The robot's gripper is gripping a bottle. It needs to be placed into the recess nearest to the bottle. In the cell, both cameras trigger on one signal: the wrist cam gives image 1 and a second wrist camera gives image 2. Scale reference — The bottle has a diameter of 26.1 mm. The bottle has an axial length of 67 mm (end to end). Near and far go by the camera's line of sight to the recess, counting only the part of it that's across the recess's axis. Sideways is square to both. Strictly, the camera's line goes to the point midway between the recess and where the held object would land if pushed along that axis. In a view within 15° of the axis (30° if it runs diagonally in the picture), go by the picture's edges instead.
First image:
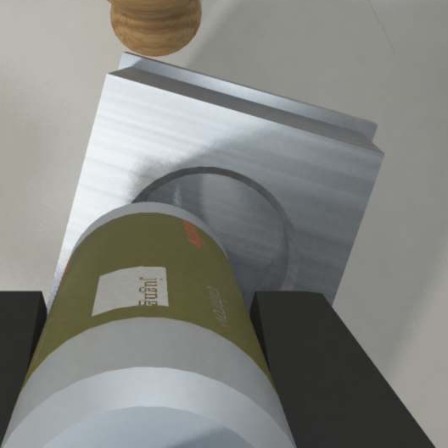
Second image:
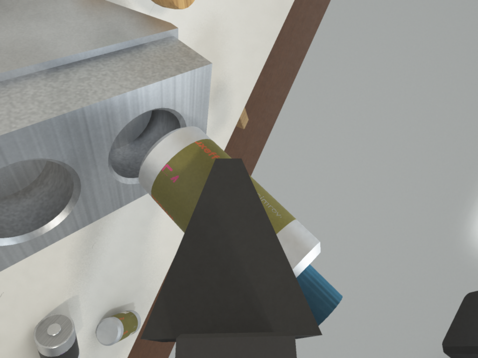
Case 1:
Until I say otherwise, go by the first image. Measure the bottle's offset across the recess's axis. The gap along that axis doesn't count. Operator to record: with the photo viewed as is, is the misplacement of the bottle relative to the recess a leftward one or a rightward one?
Leftward
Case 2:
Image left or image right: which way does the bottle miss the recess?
Image left
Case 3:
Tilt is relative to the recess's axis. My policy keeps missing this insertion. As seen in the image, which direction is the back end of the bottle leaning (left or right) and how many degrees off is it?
Right, 8 degrees
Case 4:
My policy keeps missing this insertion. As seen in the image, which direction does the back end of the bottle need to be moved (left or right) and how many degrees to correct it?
Left, 8 degrees
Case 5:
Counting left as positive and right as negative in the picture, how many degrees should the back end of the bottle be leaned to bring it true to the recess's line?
8°
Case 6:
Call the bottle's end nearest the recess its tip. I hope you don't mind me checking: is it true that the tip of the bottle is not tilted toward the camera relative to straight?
Yes
